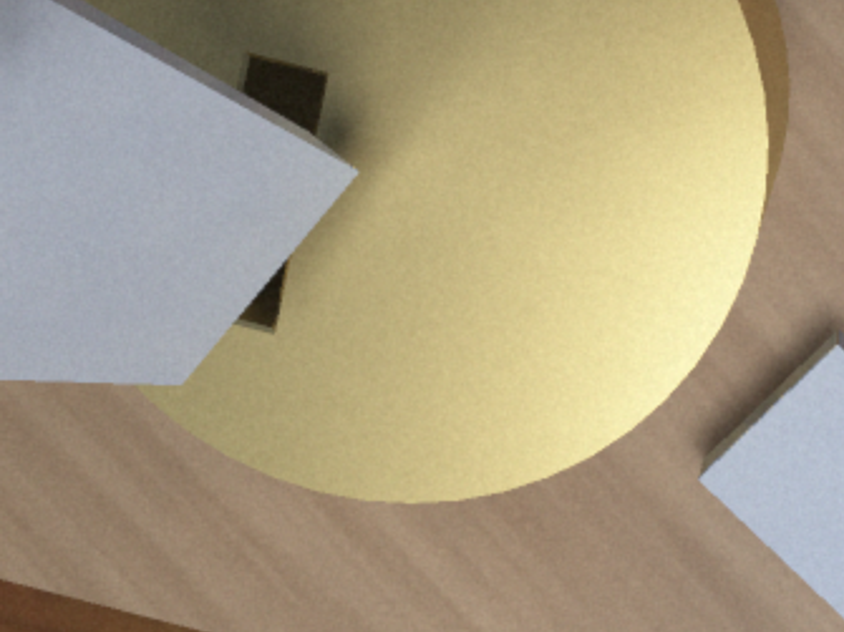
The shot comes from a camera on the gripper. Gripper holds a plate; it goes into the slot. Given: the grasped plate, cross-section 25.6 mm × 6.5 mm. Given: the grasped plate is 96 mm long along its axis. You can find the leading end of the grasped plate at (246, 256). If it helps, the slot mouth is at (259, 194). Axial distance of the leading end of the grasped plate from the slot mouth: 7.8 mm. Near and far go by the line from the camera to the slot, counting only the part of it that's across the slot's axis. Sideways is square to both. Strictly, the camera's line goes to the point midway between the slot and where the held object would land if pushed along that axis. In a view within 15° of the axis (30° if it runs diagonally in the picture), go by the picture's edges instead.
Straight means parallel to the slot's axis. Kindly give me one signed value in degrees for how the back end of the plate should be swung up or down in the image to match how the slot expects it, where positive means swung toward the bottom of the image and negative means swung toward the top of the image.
+16°

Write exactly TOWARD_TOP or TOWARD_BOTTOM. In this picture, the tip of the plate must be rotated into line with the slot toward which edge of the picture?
TOWARD_TOP

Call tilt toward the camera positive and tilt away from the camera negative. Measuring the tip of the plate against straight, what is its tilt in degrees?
-12°

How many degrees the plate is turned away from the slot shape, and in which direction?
23° clockwise

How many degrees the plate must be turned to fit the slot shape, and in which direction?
23° counterclockwise
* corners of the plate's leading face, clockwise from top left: (309, 132), (359, 171), (182, 385), (130, 343)
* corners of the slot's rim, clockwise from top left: (248, 56), (323, 76), (271, 329), (197, 310)
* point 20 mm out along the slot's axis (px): (167, 240)
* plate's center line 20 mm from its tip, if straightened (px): (147, 314)
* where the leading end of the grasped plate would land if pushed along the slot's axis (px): (278, 238)
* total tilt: 20°
